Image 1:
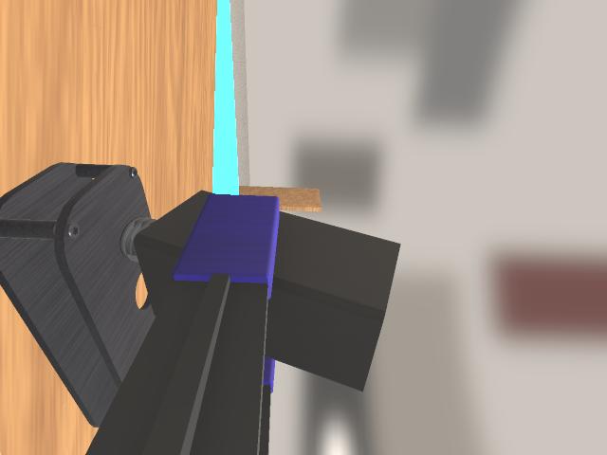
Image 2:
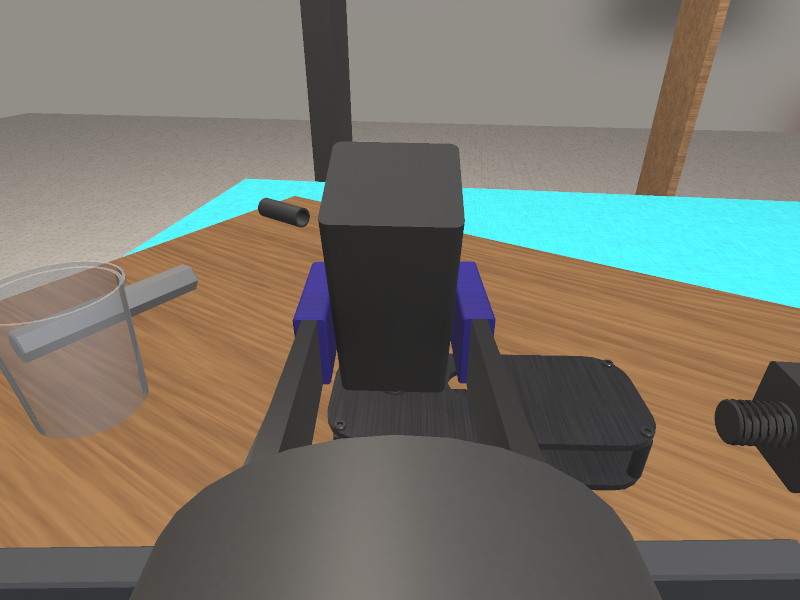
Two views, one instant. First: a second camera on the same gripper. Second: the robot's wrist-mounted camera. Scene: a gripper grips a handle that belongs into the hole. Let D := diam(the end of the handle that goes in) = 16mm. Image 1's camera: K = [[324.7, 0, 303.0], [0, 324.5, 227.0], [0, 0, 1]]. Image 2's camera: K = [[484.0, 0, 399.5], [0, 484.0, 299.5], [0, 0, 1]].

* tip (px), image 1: (137, 237)
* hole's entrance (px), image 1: (145, 289)
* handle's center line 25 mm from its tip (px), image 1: (198, 256)
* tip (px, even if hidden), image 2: (395, 376)
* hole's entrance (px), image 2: (470, 382)
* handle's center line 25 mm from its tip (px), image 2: (394, 336)
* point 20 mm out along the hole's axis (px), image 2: (474, 337)
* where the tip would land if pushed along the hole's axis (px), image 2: (395, 386)
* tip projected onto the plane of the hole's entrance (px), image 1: (124, 237)

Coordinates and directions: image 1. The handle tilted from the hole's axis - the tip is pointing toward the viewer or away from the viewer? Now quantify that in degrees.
15.7° away

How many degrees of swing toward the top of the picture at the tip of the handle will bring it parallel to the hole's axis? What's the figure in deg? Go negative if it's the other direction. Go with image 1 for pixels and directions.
-14.3

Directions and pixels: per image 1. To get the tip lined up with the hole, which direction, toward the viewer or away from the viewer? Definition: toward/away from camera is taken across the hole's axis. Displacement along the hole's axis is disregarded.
away

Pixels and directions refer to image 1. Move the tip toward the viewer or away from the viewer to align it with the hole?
away

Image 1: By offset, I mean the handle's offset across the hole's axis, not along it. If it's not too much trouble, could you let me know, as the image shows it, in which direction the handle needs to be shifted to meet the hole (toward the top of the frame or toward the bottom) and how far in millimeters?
Toward the bottom of the frame, 18.9 mm

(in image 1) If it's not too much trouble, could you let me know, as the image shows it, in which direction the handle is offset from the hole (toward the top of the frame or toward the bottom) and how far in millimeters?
Toward the top of the frame, 18.9 mm

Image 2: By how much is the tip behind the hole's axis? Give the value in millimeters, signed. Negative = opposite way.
-4.7

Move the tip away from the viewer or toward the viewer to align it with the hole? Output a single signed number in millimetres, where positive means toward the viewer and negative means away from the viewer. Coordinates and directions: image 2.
-4.7

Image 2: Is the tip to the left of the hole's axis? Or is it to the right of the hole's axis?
left
